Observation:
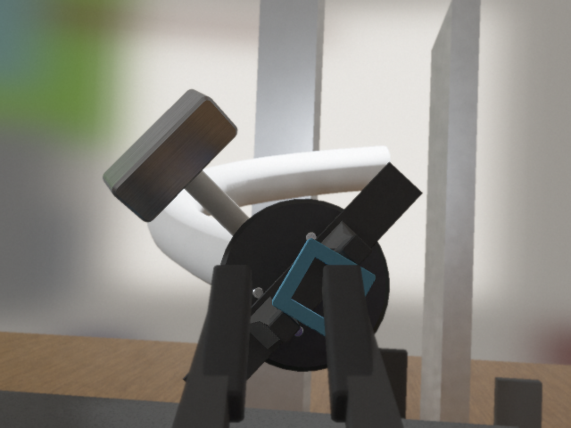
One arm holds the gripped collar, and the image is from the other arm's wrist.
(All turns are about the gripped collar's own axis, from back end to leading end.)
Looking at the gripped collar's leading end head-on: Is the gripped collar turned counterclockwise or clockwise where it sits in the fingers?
Counterclockwise
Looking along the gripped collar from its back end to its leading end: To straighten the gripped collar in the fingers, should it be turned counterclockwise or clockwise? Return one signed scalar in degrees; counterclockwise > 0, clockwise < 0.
13
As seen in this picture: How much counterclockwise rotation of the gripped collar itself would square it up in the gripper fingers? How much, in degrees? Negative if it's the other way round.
-13
